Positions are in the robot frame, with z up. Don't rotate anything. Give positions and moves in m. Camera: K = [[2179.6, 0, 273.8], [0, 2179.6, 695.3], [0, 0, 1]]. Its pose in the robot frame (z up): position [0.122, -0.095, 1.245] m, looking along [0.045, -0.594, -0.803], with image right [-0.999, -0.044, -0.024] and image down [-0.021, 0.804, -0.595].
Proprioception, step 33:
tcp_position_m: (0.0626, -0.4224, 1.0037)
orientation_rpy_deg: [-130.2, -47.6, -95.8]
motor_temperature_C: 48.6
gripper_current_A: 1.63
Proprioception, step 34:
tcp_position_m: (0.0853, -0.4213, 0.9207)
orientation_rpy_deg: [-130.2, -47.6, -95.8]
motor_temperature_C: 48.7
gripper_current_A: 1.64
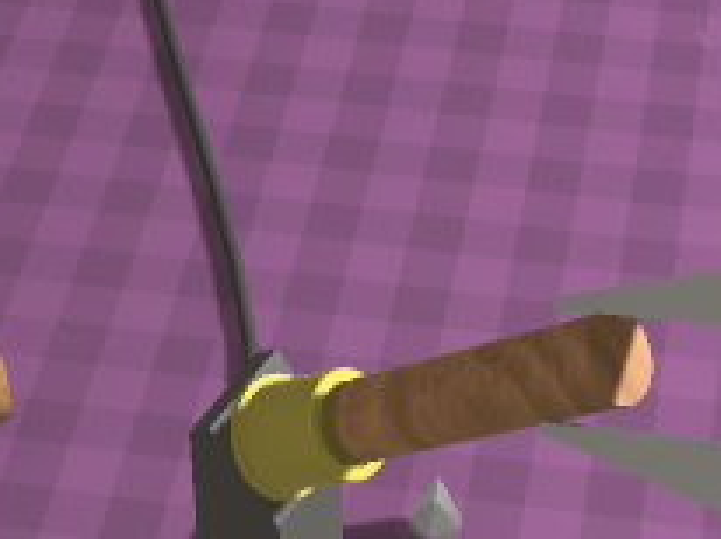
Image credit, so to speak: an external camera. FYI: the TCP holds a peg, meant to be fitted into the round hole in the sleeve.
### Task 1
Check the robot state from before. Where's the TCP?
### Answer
(0.0853, -0.4213, 0.9207)

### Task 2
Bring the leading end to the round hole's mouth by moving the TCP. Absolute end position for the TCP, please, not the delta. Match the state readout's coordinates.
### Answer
(0.0888, -0.4266, 0.9134)
